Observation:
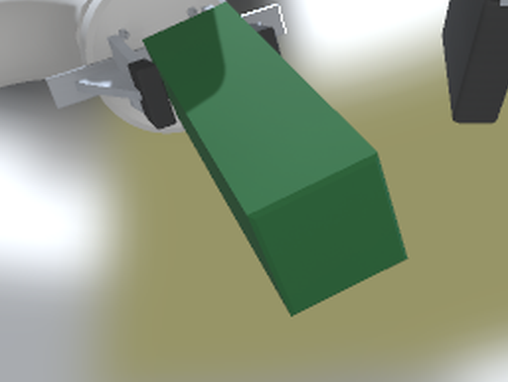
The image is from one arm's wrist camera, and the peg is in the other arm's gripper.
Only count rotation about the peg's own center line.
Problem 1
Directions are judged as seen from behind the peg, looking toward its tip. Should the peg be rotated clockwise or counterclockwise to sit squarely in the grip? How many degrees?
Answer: Counterclockwise, 7 degrees
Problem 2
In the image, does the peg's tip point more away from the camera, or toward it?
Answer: Toward
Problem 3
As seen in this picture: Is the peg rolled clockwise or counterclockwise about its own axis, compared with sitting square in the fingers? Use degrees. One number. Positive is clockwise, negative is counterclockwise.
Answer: -7
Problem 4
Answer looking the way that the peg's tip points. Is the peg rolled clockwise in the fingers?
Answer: Yes
